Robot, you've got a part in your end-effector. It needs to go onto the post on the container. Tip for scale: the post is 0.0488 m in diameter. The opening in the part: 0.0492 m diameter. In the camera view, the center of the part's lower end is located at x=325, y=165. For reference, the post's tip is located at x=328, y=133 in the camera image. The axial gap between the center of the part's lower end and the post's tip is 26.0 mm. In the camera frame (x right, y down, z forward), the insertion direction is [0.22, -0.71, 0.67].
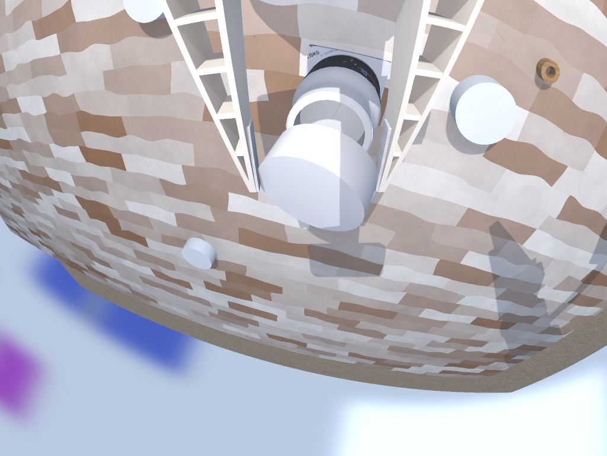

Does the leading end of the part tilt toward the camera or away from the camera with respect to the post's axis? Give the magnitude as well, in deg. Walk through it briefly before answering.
If it were straight, the part would be seen about 35° from end-on
It's seen about 54° from end-on
Its tail end leans 54 - 35 = 19° away from the camera, so its leading end points toward the camera
So: toward, 19°

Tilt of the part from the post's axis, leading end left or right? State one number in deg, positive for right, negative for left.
9

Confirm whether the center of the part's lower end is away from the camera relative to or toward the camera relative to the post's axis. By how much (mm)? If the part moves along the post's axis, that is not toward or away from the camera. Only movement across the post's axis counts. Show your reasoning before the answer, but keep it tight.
Leading end at x=325, y=165, post at x=328, y=133
Gap along the axis ≈ 26.0 mm
Pushed straight on, it lands at x=332, y=140
Its miss has a component of 5.4 px away from the camera
Scale that way ≈ 1.56 px/mm
Offset = 5.4 / 1.56 = 3.5 mm
So: away, 3.5 mm

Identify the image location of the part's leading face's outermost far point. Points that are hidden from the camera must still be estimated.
x=319, y=193

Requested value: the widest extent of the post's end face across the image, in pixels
85 px

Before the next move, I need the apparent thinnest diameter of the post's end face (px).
73 px

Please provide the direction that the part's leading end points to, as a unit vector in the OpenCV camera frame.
[0.42, -0.82, 0.39]

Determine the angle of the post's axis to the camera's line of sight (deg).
28°

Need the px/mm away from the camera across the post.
1.6

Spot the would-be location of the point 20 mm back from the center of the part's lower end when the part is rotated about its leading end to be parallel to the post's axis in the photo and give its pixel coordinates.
x=318, y=191
